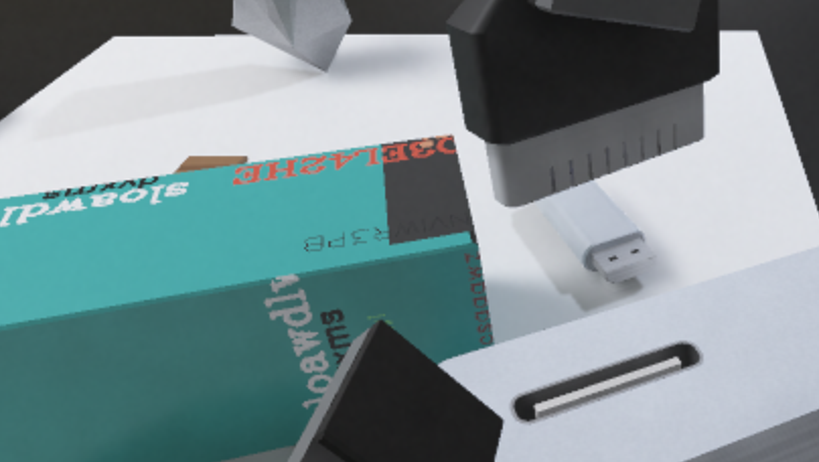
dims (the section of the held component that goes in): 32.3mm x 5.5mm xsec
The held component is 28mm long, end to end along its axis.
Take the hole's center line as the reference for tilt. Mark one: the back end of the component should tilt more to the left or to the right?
right
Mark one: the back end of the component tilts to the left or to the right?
left
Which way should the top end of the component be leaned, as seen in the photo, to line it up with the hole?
Right
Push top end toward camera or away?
toward
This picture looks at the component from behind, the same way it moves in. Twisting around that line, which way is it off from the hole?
Counterclockwise.
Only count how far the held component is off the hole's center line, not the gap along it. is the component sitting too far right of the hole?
yes
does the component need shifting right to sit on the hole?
no
